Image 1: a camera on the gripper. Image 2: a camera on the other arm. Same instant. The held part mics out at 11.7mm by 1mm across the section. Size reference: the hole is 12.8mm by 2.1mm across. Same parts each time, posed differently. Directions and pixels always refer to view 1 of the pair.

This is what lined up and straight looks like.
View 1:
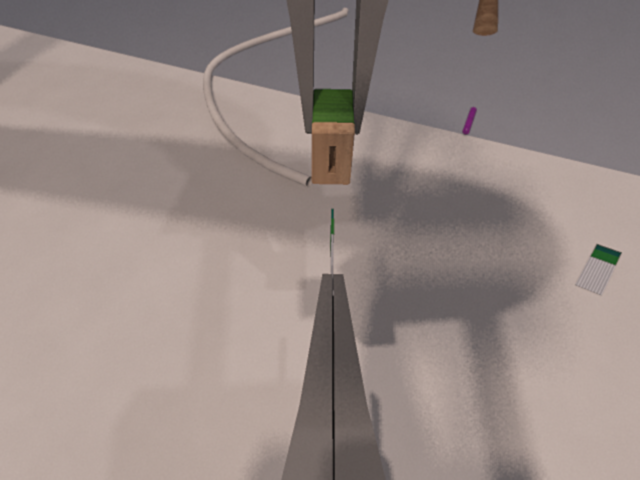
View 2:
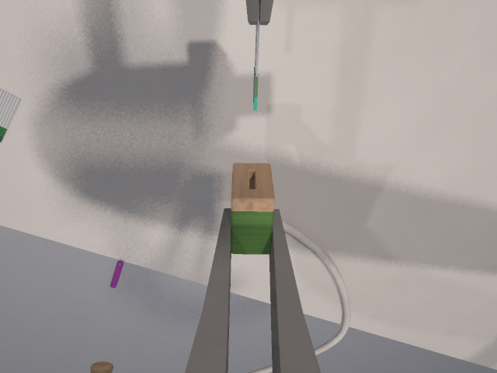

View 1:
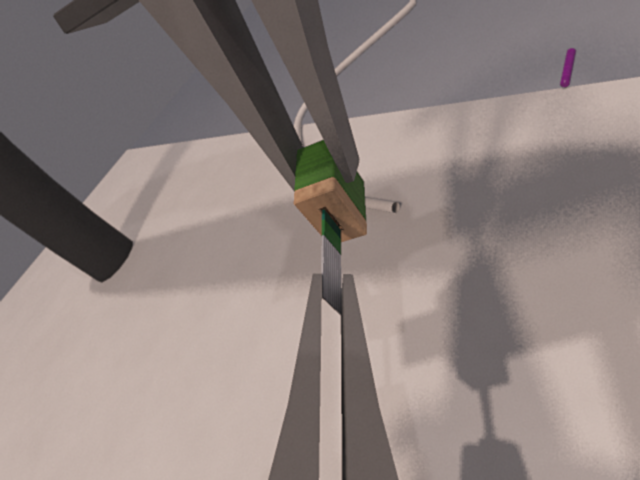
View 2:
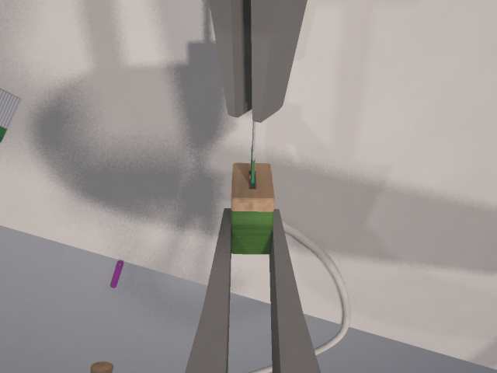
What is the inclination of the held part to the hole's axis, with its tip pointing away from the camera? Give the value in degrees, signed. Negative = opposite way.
0

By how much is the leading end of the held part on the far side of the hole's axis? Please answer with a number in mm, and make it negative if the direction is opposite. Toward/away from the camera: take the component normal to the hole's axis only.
0

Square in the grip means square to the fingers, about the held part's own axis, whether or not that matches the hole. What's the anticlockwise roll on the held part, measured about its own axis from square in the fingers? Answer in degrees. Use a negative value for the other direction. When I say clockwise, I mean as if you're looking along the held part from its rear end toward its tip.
29

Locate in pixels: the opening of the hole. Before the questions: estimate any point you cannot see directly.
(331, 220)

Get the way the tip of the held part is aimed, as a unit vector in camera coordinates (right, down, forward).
[0.02, -0.81, 0.59]

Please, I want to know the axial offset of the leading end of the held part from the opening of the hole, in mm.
0

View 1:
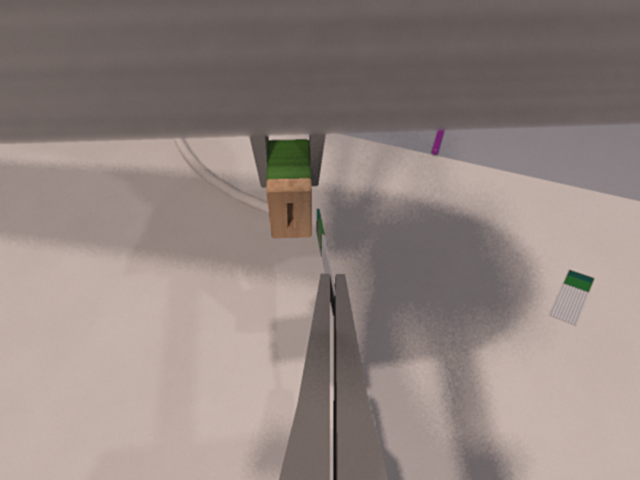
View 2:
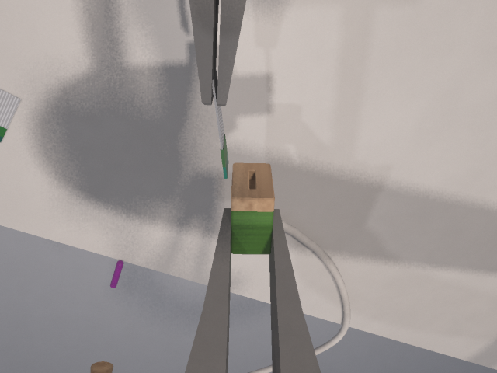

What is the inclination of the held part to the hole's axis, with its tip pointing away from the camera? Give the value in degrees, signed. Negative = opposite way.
-1

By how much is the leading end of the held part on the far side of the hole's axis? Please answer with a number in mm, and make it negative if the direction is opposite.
-6

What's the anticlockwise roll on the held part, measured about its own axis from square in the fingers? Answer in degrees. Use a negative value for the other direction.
0

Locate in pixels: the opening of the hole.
(290, 216)

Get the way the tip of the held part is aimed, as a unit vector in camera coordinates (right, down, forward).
[-0.15, -0.81, 0.57]

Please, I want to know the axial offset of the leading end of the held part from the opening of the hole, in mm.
7

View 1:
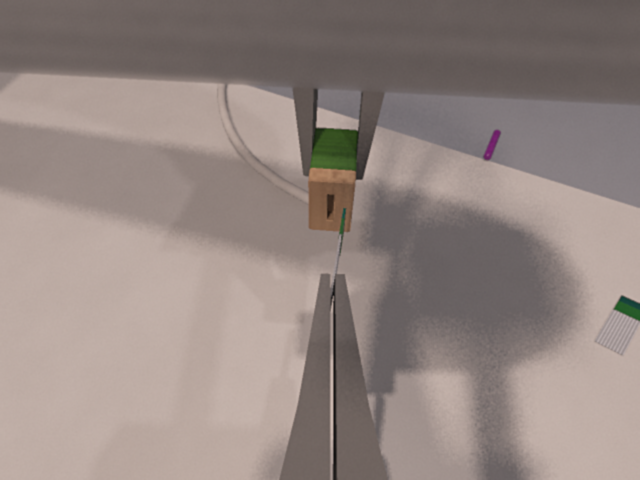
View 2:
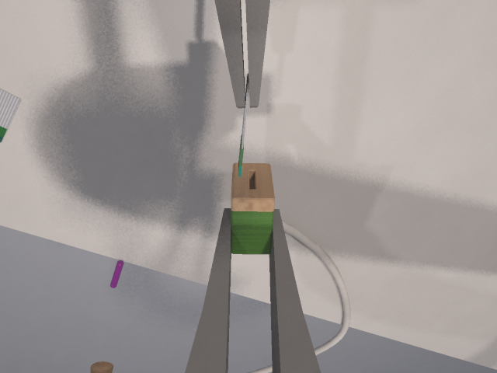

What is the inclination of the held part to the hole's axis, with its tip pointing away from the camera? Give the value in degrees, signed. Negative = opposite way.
-1

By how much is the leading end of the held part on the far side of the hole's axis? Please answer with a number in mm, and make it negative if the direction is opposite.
0

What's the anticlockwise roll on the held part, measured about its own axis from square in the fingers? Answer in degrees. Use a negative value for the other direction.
0

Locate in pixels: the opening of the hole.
(330, 208)

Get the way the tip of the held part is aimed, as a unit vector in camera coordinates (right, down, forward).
[0.16, -0.82, 0.55]

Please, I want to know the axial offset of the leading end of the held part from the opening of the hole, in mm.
4
